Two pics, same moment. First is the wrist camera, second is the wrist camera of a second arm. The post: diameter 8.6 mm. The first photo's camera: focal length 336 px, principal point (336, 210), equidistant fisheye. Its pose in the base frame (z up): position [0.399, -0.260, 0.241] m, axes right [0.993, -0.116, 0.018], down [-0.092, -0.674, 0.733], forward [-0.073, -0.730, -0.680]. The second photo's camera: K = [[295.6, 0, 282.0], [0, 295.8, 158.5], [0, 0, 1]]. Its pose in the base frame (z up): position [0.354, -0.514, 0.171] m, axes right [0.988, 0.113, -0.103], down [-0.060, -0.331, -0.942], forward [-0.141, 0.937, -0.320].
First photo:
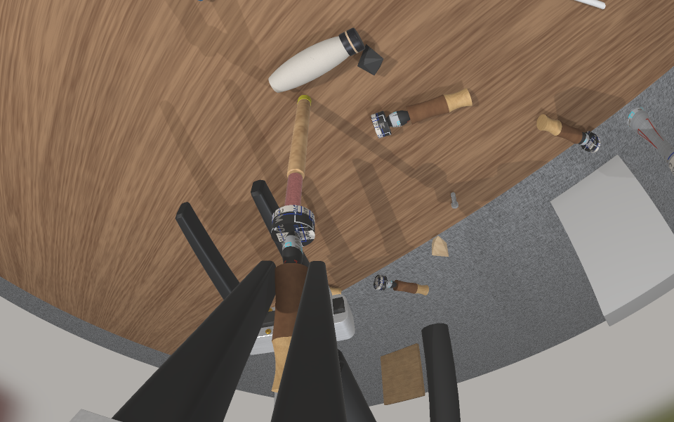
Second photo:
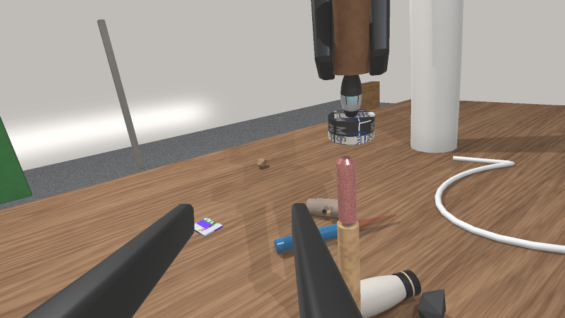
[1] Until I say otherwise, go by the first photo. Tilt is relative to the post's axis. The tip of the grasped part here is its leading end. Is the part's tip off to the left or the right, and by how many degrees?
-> The left, 2.8°
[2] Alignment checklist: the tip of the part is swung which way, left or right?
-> left
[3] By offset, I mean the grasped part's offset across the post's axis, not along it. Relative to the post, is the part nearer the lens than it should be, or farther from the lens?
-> Nearer
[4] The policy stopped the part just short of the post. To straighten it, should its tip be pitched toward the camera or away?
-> Its tip should be pitched away from the camera.
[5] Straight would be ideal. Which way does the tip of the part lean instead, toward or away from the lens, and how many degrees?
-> Toward the lens, 4.5°
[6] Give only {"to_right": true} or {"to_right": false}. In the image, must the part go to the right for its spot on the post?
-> {"to_right": false}
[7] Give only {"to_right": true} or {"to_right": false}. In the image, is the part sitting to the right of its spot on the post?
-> {"to_right": true}
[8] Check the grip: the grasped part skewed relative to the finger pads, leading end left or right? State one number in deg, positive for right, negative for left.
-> -2.7
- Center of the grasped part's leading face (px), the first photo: (293, 217)
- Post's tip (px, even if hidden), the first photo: (291, 218)
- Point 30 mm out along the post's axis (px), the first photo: (286, 267)
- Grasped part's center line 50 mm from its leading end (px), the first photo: (291, 316)
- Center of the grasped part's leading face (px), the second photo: (350, 137)
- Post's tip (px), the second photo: (345, 157)
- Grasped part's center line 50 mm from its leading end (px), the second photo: (351, 18)
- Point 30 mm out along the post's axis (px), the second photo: (342, 89)
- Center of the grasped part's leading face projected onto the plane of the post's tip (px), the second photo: (351, 151)
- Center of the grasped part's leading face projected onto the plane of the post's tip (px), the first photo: (294, 207)
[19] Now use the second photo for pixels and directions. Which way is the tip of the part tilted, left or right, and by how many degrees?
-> Left, 1.9 degrees
